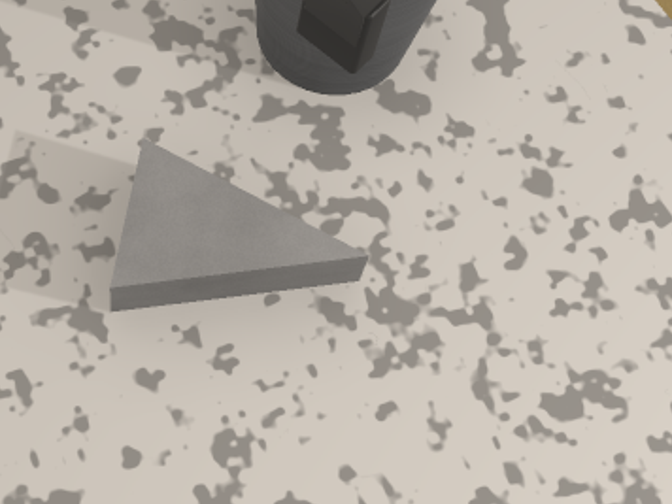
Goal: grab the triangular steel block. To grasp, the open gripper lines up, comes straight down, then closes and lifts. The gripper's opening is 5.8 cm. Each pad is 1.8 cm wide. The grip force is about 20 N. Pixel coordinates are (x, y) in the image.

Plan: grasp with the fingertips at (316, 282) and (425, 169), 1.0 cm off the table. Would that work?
No.
